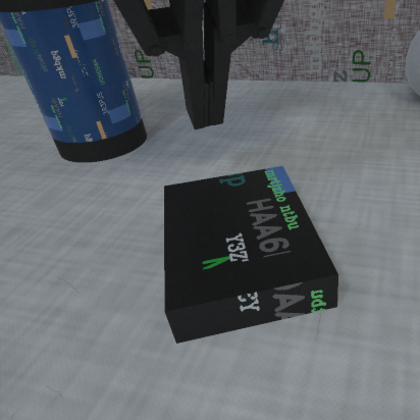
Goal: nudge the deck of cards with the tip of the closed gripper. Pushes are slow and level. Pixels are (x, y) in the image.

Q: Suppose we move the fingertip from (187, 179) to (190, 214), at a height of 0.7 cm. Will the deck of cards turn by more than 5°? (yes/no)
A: yes
